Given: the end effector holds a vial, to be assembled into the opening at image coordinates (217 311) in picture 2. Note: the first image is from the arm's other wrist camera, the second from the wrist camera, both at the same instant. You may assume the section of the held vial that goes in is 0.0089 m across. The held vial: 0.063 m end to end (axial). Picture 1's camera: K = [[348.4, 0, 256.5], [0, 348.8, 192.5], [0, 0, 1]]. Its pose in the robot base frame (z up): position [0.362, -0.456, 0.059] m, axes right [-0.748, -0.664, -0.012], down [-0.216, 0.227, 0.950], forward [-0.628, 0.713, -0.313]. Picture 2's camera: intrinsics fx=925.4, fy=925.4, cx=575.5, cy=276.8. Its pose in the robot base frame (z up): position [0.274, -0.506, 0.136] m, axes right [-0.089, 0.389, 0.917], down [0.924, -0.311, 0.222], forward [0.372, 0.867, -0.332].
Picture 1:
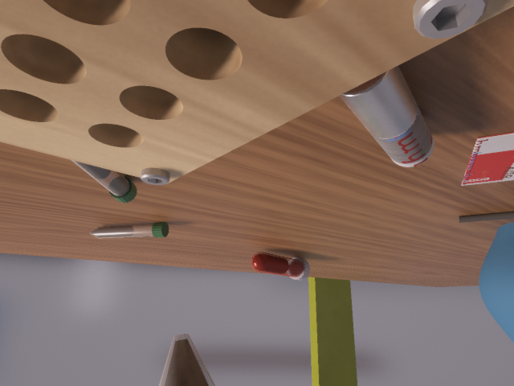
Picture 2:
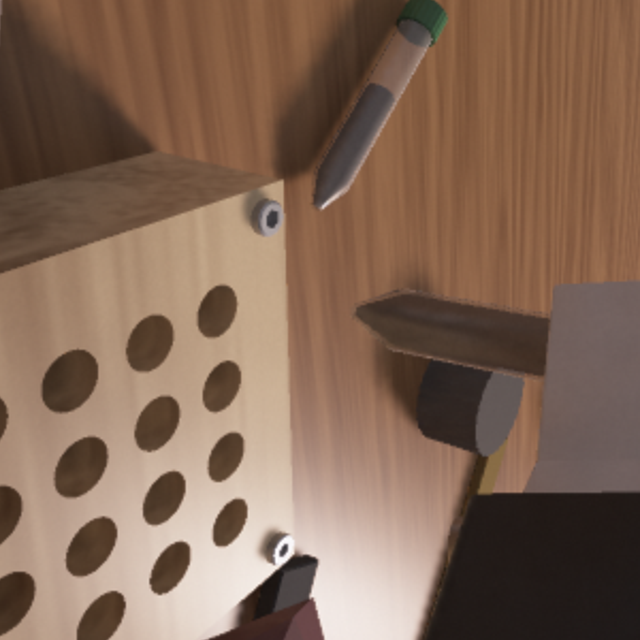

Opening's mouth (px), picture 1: (116, 136)
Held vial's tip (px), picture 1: (180, 334)
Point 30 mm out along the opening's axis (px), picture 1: (90, 308)
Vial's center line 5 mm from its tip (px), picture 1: (183, 369)
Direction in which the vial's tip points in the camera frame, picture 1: [-0.16, -0.94, 0.30]
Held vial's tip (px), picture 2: (355, 311)
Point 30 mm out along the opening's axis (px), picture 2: (365, 355)
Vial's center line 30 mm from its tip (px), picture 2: (530, 344)
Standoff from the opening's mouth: 33.8 mm
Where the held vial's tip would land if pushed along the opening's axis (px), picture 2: (176, 261)
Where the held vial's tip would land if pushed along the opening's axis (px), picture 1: (195, 141)

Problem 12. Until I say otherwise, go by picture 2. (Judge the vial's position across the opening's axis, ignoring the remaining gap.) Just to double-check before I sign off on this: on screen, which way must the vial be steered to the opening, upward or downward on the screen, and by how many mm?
Downward, 6.0 mm

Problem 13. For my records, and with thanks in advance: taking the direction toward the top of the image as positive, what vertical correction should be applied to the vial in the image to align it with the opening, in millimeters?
-6.0 mm

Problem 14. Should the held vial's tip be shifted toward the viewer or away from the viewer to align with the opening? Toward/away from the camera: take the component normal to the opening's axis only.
Away

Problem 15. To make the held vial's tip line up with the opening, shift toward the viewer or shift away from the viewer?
Away

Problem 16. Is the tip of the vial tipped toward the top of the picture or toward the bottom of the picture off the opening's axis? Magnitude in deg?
Down, 3.5°

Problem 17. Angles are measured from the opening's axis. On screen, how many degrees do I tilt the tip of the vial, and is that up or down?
3.5°, up

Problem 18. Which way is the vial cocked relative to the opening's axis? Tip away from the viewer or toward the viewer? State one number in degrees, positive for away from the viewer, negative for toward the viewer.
9.2

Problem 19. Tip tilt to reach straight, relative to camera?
9.2° toward the camera.

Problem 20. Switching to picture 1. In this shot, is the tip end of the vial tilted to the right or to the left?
It's tilted to the left.
